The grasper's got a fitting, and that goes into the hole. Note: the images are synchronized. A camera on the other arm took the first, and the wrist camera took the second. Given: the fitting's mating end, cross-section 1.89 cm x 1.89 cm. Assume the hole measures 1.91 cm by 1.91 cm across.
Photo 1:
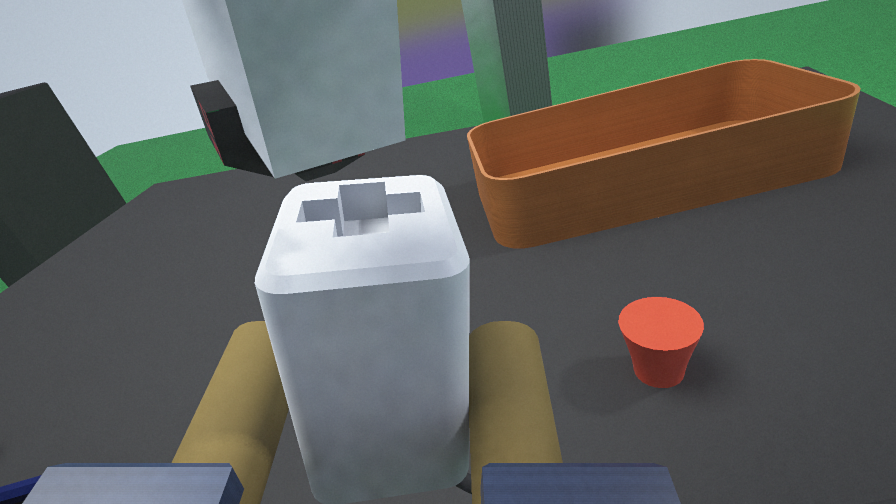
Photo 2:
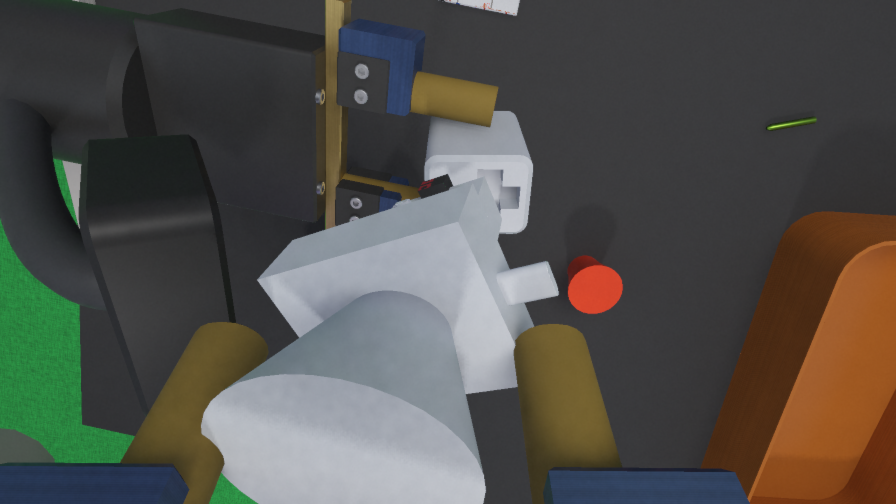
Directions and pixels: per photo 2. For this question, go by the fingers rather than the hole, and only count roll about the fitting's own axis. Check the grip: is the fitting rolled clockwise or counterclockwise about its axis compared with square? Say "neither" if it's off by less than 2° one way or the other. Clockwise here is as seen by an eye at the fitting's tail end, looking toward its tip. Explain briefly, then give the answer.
Across its tip, its midline runs from (437, 205) to (466, 196)
Square in the fingers, that would run from (436, 199) to (467, 202)
So it's rolled about 24° counterclockwise
Final answer: Counterclockwise
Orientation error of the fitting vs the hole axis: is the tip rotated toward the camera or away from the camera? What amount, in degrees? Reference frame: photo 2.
Away, 1°
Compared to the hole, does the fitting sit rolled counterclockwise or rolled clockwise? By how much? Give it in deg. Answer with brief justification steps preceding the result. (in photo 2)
Across its tip, its midline runs from (437, 205) to (466, 196)
Matched to the hole, that would run from (436, 199) to (467, 202)
So it's rolled about 24° counterclockwise
Final answer: Counterclockwise, 24°
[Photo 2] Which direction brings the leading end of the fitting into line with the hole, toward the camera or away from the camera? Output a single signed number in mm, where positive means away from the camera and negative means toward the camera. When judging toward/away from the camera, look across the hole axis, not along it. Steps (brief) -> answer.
Photo 2: tip at (451, 200), hole at (488, 197)
Photo 1: tip at (307, 160), hole at (361, 206)
Let g be the gap along the axis, d the offset away from photo 2's camera, and s the offset to the right in photo 2
s ≈ -11.1 mm
In photo 2 it looks -0.7 mm out along the axis: 0.46 g + 0.88 d + 0.07 s = -0.7
In photo 1 it looks 6.2 mm out along the axis: 0.91 g + 0.01 d + 0.41 s = 6.2
Solving: g = 11.9 mm, d = -6.1 mm
Final answer: 6.1
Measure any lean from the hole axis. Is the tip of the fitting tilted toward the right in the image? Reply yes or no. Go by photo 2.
yes
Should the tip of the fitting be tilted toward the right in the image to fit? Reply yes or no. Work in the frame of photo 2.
no
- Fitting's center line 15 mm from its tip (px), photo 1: (278, 29)
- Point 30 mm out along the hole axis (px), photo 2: (496, 250)
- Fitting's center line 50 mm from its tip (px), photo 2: (403, 313)
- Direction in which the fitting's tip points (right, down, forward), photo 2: [0.20, -0.54, 0.82]
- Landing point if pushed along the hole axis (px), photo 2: (452, 182)
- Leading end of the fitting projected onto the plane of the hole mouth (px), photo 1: (322, 245)
